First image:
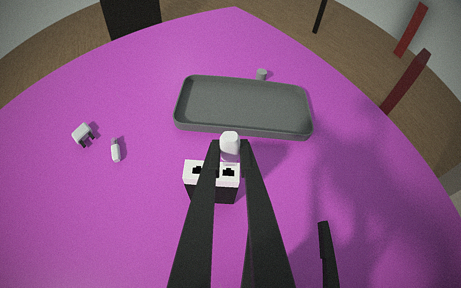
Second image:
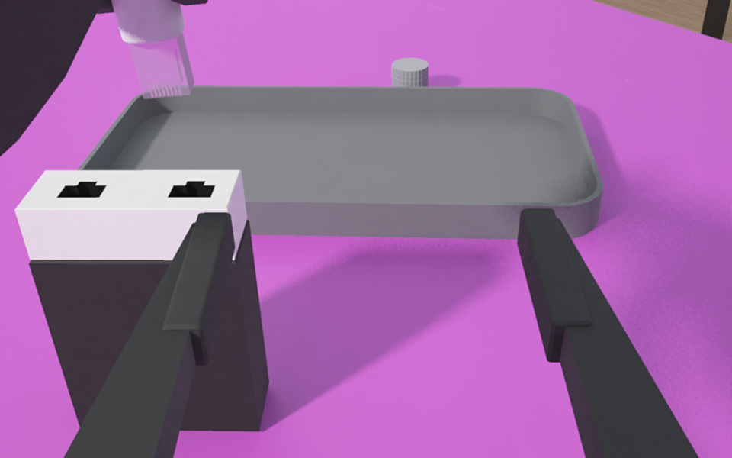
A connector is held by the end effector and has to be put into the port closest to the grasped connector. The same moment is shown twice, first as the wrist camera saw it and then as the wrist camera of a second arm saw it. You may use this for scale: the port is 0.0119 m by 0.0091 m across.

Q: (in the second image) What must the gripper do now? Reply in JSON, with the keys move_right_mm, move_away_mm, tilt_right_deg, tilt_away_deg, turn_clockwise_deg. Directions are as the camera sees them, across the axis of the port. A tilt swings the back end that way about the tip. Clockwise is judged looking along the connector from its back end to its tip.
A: {"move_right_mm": 1.3, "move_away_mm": 3.9, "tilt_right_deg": 5, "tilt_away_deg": 2, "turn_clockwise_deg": 3}
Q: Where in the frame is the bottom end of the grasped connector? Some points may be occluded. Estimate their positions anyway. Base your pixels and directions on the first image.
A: (230, 162)
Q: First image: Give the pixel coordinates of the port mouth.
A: (228, 172)
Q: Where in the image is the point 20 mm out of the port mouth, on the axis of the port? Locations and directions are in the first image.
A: (229, 164)
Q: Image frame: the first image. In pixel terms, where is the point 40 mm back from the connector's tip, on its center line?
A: (229, 139)
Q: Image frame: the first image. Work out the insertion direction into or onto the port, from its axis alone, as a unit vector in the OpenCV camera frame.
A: [-0.05, 0.53, 0.85]
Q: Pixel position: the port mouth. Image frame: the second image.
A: (191, 191)
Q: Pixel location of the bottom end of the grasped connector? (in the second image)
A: (169, 91)
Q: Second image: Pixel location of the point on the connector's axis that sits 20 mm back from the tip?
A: (149, 13)
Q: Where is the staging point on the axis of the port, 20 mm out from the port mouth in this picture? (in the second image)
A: (180, 124)
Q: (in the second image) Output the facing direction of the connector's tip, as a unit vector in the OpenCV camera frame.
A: [0.09, 0.80, 0.59]
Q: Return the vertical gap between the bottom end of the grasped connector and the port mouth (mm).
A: 31 mm
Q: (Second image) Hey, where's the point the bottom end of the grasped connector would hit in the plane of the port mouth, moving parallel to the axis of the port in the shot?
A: (187, 199)
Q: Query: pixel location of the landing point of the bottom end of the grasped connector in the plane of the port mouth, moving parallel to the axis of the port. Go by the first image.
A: (228, 176)
